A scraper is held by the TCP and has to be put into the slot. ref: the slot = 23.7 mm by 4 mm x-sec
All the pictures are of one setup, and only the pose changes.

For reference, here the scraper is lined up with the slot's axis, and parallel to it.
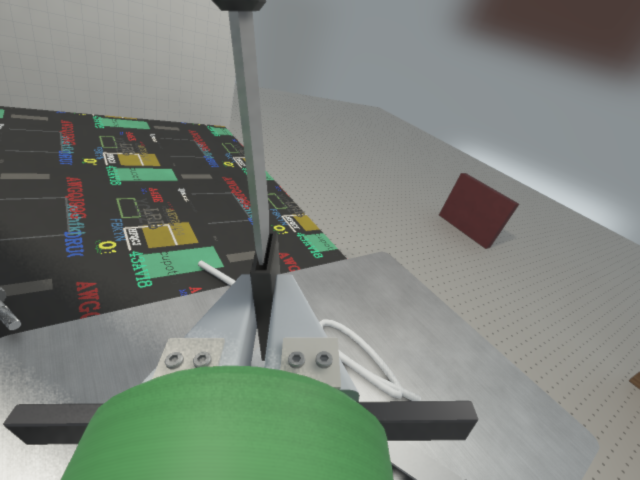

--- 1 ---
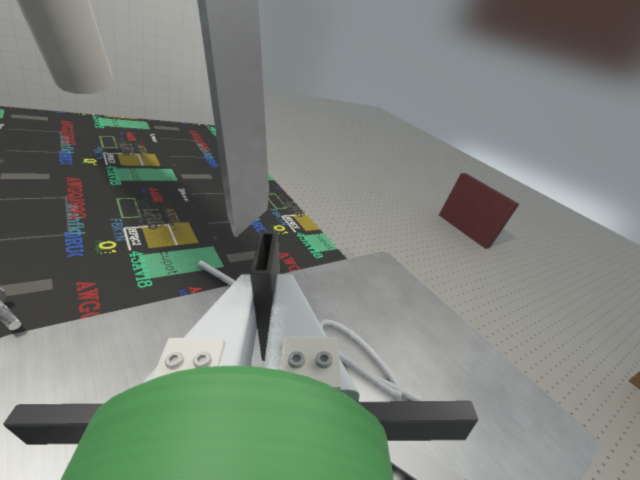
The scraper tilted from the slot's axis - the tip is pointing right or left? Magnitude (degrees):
left, 1°
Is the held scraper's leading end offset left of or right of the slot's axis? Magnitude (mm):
left, 3.6 mm
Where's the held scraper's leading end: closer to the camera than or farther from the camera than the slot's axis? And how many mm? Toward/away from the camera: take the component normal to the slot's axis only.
closer, 2.6 mm
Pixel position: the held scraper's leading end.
[251, 221]

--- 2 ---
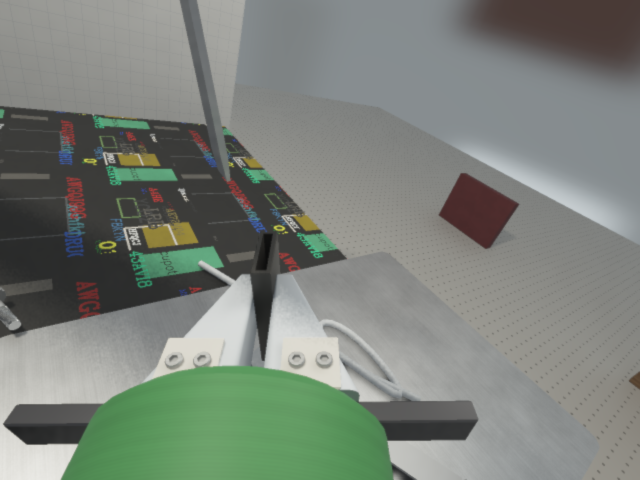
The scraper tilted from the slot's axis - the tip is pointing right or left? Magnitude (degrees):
right, 3°
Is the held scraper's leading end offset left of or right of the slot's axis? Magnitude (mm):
left, 11.2 mm
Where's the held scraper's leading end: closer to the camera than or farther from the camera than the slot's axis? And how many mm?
farther, 12.2 mm
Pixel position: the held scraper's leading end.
[223, 175]

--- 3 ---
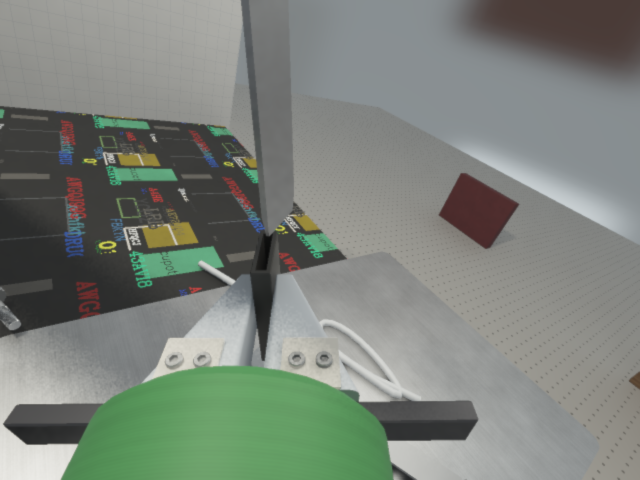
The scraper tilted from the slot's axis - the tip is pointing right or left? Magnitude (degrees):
0°
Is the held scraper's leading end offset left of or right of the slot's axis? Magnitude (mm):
right, 6.6 mm
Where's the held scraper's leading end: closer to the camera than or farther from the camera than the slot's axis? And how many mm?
farther, 5.3 mm
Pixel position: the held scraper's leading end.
[280, 222]

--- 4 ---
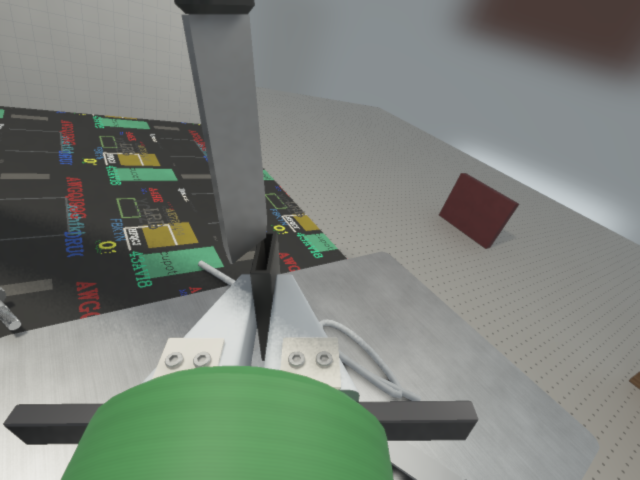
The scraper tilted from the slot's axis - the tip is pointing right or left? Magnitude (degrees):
0°
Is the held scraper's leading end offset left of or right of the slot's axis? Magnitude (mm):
left, 5.8 mm
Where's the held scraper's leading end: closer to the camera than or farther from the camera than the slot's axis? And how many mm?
farther, 1.6 mm
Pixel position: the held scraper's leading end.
[248, 249]

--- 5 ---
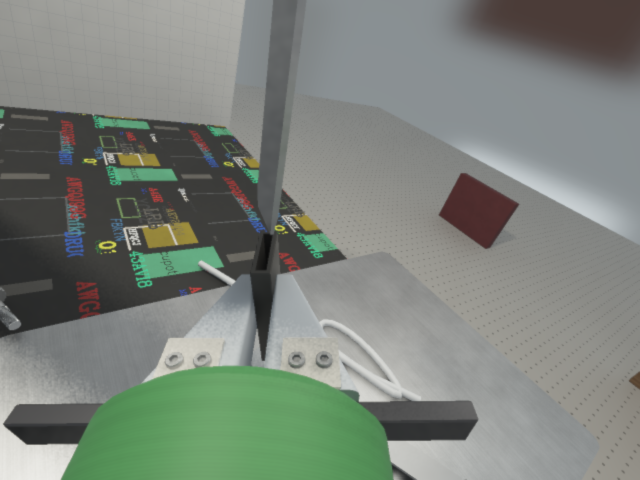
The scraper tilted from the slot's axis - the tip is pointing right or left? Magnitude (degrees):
left, 9°
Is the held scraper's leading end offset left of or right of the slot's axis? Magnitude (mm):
right, 1.3 mm
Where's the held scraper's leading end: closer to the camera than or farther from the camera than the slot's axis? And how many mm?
farther, 7.8 mm
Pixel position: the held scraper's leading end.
[265, 219]

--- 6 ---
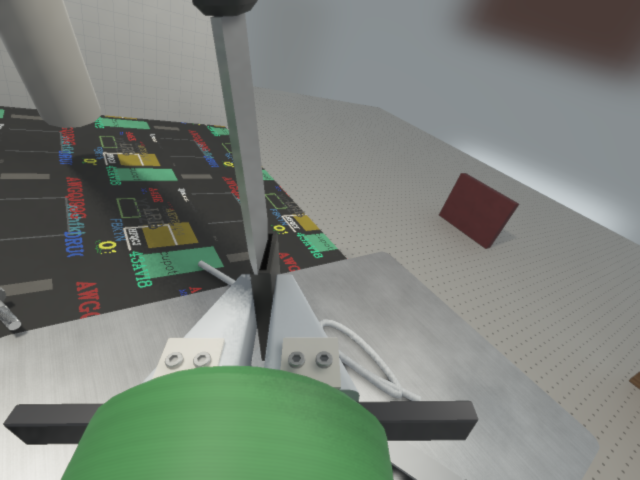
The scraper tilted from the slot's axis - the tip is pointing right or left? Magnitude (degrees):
right, 1°
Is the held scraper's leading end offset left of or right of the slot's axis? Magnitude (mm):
left, 1.4 mm
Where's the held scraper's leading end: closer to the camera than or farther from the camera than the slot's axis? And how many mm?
closer, 4.0 mm
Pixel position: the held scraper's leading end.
[261, 255]

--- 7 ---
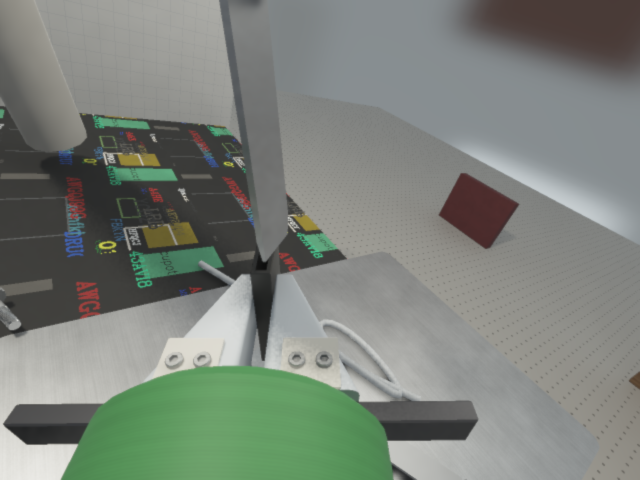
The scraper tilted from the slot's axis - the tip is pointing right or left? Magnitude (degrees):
right, 2°
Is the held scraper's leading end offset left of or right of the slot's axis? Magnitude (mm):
right, 4.2 mm
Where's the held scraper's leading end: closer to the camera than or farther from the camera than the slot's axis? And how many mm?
closer, 4.2 mm
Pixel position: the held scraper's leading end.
[275, 246]
